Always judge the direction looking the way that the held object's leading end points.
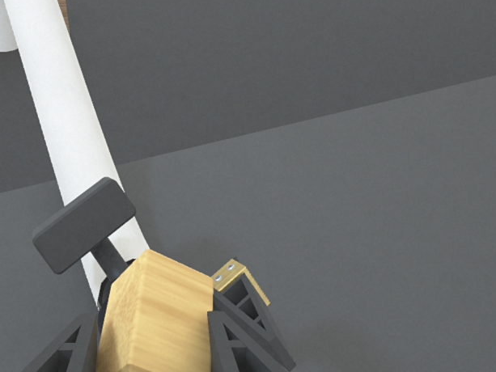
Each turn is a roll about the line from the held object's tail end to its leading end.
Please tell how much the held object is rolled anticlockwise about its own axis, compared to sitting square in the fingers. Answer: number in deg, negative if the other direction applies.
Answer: -29.8

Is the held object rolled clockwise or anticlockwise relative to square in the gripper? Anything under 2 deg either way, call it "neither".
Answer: Clockwise
